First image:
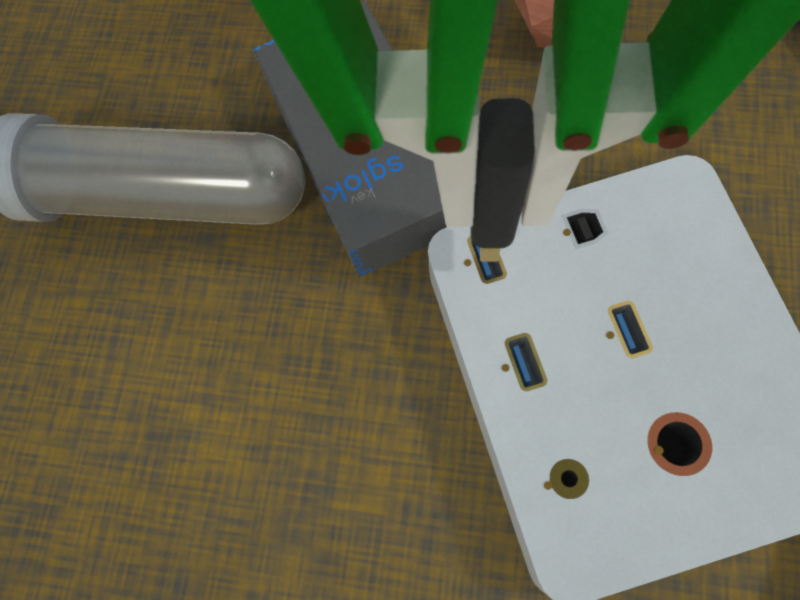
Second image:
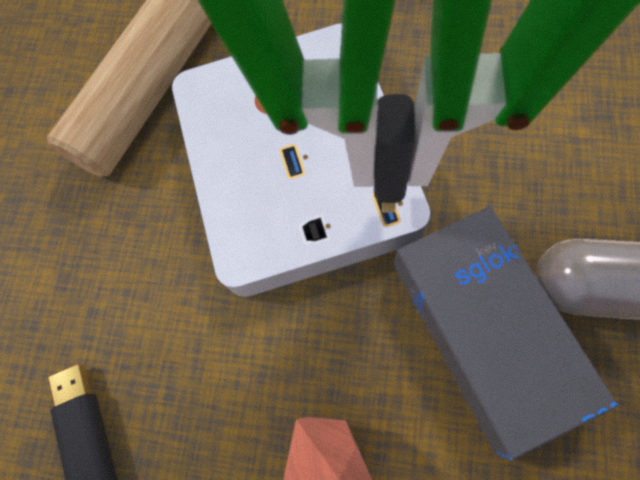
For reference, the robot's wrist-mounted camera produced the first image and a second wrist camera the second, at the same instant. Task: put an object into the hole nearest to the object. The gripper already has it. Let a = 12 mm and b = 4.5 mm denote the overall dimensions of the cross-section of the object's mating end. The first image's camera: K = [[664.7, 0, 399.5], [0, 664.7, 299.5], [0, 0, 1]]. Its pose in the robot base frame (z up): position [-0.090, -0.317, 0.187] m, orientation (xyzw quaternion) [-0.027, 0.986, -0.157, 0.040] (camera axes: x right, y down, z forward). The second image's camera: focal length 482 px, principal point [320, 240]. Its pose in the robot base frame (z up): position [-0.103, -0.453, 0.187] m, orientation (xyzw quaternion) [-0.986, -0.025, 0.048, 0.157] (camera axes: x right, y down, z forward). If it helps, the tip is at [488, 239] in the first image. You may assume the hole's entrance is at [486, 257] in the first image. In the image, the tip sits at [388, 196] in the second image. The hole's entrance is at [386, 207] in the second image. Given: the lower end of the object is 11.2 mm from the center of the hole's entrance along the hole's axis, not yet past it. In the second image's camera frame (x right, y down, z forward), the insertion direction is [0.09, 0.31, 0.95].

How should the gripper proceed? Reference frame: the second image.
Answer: Roll the object 18° anticlockwise, as seen from its rear end. Then guide it straight in.
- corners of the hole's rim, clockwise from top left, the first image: [470, 239], [488, 233], [504, 275], [485, 281]
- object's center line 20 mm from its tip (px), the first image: [494, 204]
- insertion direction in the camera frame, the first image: [0.07, 0.31, 0.95]
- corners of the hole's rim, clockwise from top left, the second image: [374, 195], [387, 190], [398, 221], [385, 225]
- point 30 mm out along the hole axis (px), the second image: [390, 172]
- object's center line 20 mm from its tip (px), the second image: [390, 171]
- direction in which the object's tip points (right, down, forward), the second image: [0.10, 0.31, 0.95]
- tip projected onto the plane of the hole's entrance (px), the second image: [386, 208]
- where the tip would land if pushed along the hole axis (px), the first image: [486, 256]
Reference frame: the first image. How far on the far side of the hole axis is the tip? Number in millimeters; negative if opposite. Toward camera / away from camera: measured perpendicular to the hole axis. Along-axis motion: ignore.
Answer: 0
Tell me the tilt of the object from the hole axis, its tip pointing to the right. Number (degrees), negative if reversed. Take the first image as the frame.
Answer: -1
